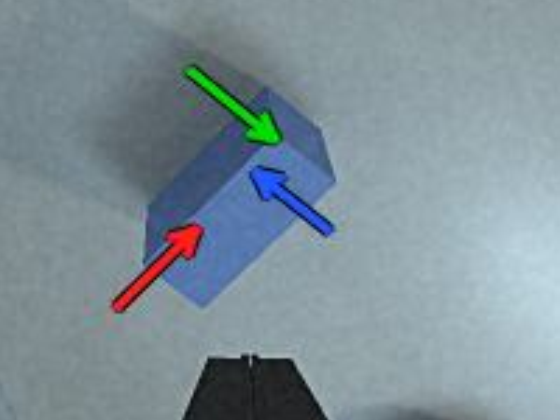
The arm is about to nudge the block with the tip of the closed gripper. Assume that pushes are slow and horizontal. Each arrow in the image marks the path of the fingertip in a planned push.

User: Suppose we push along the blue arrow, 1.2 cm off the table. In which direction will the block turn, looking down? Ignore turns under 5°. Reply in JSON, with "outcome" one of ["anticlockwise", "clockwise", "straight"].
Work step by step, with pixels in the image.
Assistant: The push goes from [328, 230] to [256, 173].
In the image, it goes mostly left.
The center of mass is at [235, 195]. Projected to the push's height, it's at [234, 187].
The push's line passes above the center of mass.
Pushing left, above the center of mass, turns it counterclockwise.
Answer: {"outcome": "anticlockwise"}
